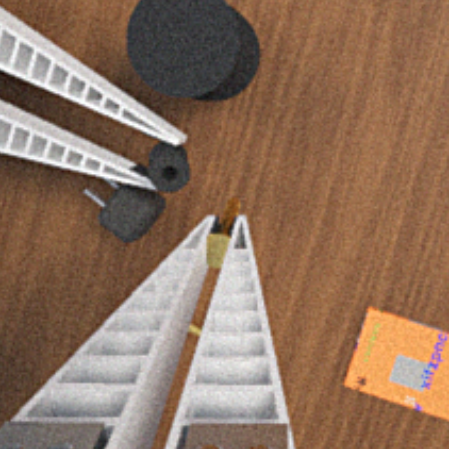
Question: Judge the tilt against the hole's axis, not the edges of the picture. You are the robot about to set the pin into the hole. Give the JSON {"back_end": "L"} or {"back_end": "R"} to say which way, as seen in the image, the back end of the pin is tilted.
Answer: {"back_end": "L"}
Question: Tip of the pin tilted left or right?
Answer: Right
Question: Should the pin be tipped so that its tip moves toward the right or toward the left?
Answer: Its tip should move toward the left.
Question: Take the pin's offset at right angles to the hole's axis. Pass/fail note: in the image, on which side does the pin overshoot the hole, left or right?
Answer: Right
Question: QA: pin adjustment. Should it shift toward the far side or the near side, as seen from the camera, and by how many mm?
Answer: Near side, 14 mm
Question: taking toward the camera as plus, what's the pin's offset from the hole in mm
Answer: -14 mm
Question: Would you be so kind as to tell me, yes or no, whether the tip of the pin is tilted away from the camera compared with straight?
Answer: Yes
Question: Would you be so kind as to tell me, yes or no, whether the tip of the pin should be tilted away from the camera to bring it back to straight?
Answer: No
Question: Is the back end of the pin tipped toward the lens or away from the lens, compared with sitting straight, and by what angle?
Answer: Toward the lens, 3°
